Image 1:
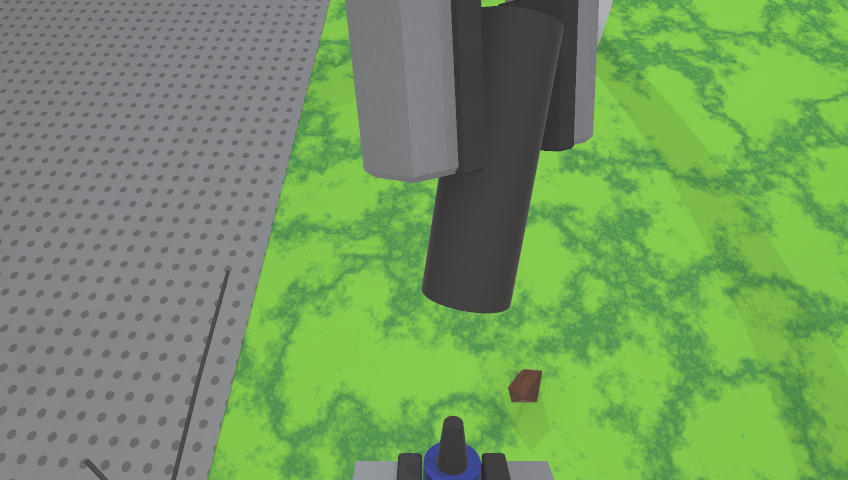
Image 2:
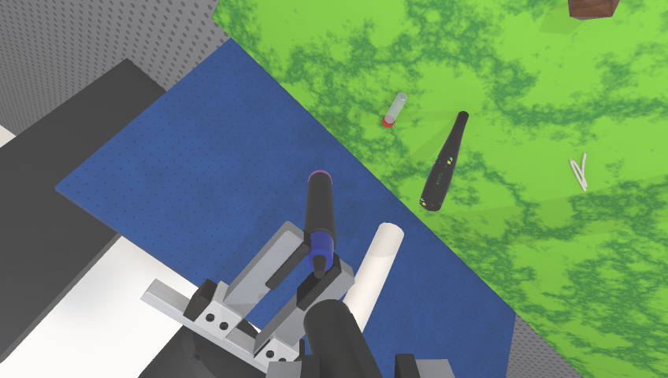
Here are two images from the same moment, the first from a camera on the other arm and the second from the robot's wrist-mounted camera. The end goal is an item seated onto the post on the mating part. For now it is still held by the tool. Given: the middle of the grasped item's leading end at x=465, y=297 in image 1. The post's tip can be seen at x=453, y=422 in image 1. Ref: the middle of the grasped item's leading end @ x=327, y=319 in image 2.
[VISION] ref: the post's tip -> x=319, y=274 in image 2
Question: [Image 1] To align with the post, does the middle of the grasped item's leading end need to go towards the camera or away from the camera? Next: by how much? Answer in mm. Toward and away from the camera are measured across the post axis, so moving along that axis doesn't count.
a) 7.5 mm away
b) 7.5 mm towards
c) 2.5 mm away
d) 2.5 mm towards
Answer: d

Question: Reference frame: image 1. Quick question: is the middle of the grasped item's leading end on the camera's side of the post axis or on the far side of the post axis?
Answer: Far side

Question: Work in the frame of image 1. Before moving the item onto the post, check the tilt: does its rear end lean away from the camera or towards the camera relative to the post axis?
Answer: Away

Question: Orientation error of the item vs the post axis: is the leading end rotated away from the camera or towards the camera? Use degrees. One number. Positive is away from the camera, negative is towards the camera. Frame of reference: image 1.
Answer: -10.7

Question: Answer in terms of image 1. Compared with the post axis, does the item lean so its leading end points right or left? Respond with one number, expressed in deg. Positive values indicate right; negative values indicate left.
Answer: -7.6

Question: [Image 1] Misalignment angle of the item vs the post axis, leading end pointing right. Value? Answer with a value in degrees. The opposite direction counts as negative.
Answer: -7.6
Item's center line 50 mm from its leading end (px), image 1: x=510, y=34
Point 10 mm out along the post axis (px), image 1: x=454, y=384
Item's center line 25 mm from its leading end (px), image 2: x=346, y=372
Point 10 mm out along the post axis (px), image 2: x=319, y=288
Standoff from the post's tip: 29.3 mm
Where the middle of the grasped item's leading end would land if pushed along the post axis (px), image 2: x=326, y=273
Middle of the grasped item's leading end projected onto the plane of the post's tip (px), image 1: x=461, y=415
